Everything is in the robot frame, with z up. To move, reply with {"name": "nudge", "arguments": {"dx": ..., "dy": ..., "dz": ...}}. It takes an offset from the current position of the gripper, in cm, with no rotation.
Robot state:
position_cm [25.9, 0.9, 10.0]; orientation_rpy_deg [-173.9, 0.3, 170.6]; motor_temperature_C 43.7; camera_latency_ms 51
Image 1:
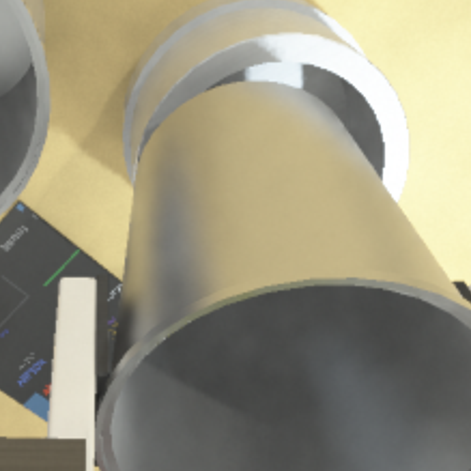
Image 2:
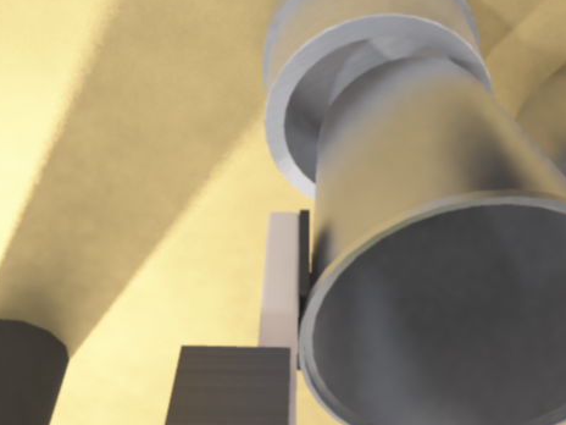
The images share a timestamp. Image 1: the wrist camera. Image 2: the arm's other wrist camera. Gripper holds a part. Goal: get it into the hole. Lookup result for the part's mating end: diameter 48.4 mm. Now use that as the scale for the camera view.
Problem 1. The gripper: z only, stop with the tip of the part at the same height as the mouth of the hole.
{"name": "nudge", "arguments": {"dx": 0.0, "dy": 0.0, "dz": -0.8}}

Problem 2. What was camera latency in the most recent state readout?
51 ms
